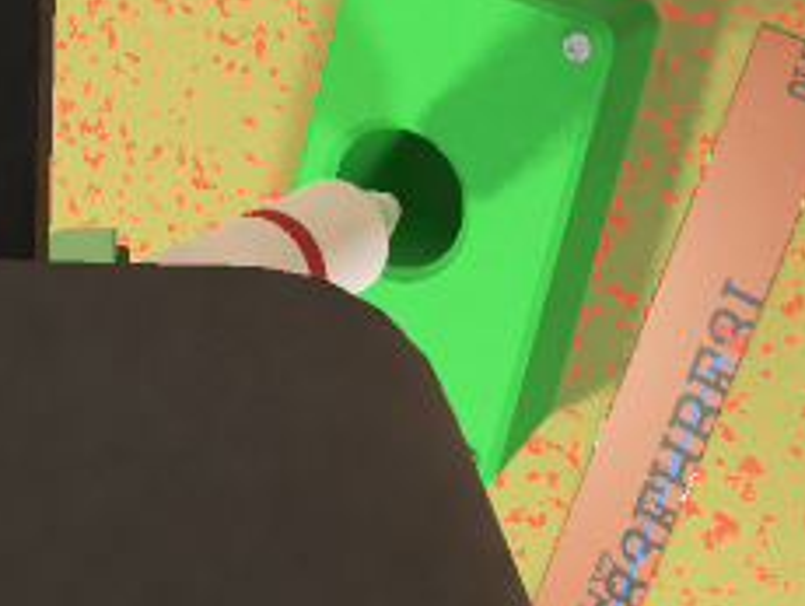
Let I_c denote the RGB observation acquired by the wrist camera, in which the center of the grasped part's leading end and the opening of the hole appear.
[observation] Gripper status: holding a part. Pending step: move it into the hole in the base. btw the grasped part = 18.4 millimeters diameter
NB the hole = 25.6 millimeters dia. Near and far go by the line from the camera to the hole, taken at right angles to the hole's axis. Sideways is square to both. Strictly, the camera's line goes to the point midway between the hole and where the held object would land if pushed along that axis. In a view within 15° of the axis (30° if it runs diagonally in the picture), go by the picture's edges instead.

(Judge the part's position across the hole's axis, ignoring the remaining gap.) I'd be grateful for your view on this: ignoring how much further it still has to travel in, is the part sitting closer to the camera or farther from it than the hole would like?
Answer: closer
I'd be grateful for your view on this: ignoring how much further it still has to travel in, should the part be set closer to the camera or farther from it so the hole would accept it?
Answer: farther
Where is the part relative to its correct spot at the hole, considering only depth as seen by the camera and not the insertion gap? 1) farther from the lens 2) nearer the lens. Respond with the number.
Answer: 2
